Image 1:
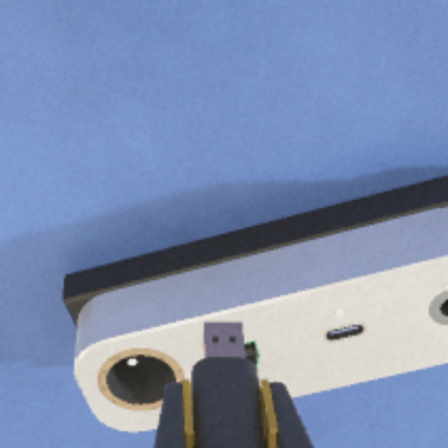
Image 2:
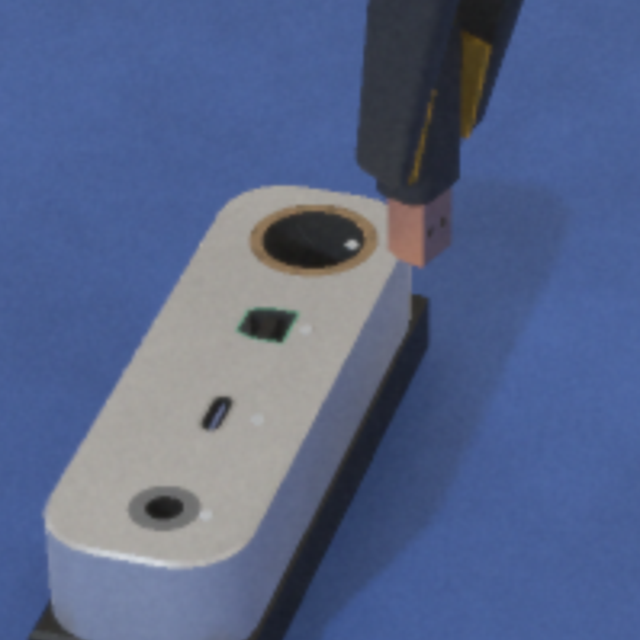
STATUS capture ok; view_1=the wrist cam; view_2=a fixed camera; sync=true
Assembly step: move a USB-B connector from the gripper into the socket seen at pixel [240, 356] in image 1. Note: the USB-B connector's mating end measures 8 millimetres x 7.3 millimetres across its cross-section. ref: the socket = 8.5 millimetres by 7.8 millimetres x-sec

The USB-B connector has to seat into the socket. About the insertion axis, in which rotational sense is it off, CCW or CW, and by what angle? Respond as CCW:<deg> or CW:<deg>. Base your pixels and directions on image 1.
CW:18

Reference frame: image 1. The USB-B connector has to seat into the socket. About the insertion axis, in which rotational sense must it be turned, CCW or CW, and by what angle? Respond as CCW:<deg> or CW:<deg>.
CCW:18

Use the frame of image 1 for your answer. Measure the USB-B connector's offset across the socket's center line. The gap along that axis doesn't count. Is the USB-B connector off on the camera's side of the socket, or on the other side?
the camera's side

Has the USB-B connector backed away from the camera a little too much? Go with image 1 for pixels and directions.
No

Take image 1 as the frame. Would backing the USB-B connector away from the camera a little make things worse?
No

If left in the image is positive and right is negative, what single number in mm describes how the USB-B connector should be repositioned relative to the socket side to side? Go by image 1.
-3.6 mm

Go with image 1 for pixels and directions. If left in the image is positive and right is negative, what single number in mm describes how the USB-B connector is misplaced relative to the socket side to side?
+3.6 mm

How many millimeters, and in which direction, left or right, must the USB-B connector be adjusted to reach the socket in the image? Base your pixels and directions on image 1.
3.6 mm, right
